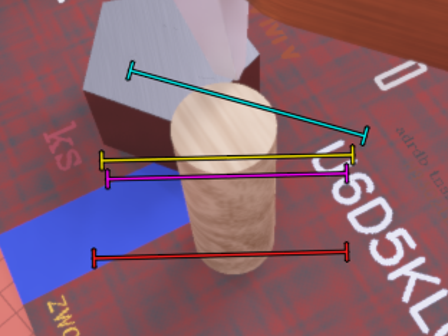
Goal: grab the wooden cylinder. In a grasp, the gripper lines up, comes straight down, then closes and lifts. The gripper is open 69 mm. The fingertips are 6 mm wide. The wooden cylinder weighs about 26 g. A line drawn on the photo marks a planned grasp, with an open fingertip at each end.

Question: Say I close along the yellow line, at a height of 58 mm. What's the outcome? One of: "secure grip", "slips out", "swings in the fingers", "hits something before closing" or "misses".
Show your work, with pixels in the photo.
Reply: Open fingertips: [101, 160] and [352, 154]
Way in: clear.
The fingers overlap it by 15 mm from their tips.
Width at the pads: 27 mm
Once gripped, the pads press on it head-on.
Weight: about 26 g
Center of mass: [229, 189], 1 mm horizontally from the middle of where it's gripped
The pads can hold that.
Answer: secure grip
